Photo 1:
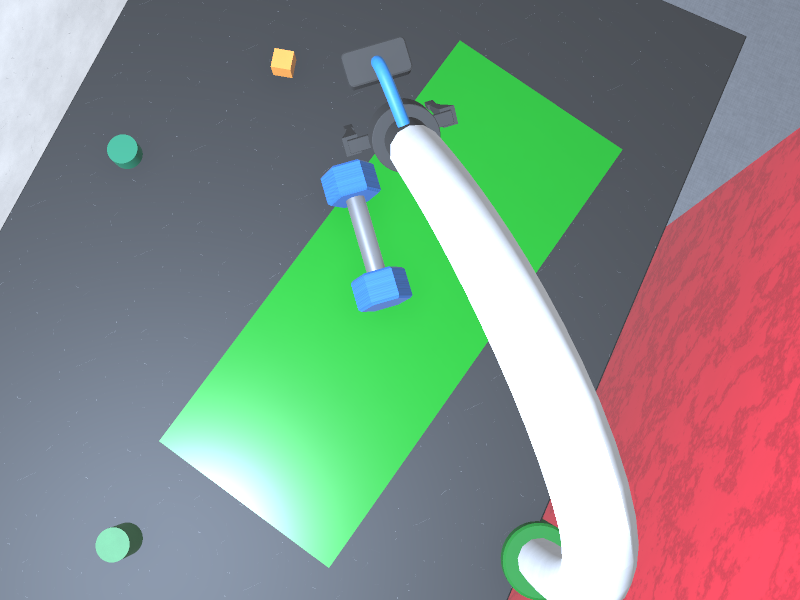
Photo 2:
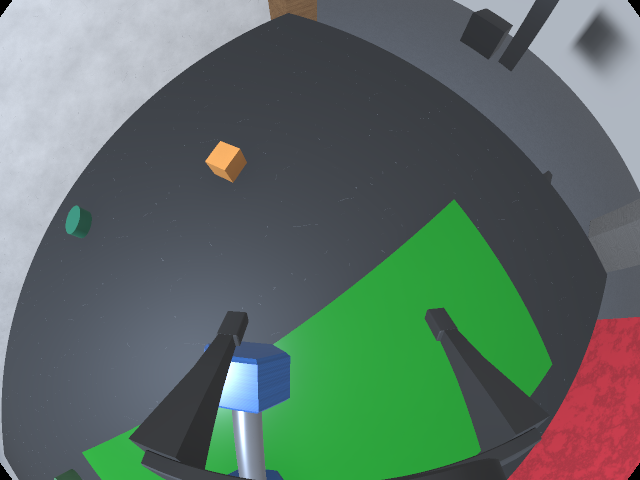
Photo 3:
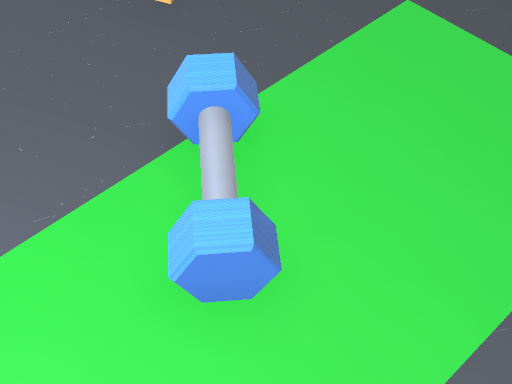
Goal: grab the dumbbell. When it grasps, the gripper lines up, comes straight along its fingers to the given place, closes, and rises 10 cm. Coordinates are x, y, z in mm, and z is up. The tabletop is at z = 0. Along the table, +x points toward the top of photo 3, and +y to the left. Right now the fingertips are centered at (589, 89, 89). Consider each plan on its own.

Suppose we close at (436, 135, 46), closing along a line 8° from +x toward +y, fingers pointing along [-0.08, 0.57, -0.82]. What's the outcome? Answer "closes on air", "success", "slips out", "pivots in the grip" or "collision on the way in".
collision on the way in

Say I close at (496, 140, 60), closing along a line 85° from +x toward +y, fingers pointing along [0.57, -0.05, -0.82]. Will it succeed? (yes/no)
no
